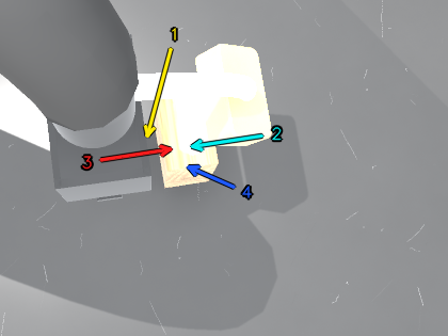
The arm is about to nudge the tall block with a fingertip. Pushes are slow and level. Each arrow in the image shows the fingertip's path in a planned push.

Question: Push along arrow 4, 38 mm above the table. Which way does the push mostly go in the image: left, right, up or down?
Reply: left

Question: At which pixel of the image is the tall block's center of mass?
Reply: (183, 139)

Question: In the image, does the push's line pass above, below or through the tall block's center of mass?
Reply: Below it

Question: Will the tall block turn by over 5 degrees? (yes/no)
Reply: yes
